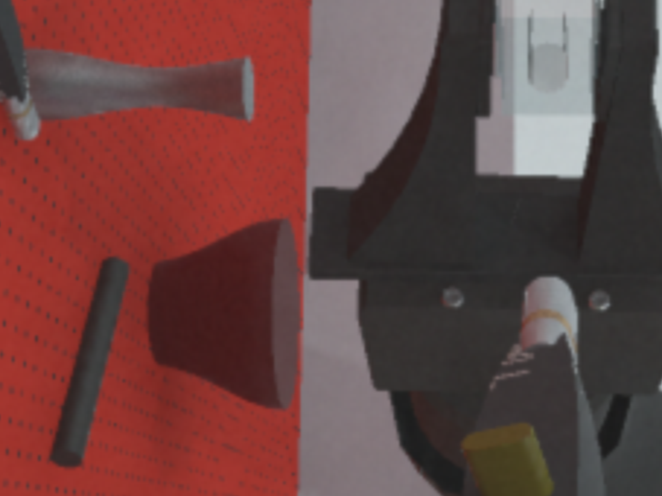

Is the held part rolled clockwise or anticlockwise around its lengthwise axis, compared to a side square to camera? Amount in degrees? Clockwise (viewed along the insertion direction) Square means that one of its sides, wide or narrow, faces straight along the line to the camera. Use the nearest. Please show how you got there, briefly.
Across its tip, its midline runs from (530, 308) to (572, 299)
Square to the camera, that would run from (529, 302) to (573, 305)
So it's rolled about 19° anticlockwise
Answer: anticlockwise, 19°
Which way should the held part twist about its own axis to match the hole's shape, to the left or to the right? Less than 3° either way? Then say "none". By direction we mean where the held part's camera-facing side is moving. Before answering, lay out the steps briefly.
Across its tip, its midline runs from (530, 308) to (572, 299)
Matched to the hole, that would run from (529, 303) to (573, 304)
So it's rolled about 16° to the left
Answer: right
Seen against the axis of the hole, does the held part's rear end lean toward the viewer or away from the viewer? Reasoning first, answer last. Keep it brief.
If it were straight, the held part would be seen about 42° from end-on
It's seen about 32° from end-on
Its rear end leans 42 - 32 = 10° toward the viewer, so its tip points away from the viewer
Answer: toward
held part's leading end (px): (551, 304)
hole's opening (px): (547, 68)
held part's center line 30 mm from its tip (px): (541, 446)
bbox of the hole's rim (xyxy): [527, 43, 567, 92]
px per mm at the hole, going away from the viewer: 5.4
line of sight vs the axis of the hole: 31°
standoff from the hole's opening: 57.6 mm
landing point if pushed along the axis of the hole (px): (547, 69)
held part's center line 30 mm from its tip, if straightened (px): (553, 481)
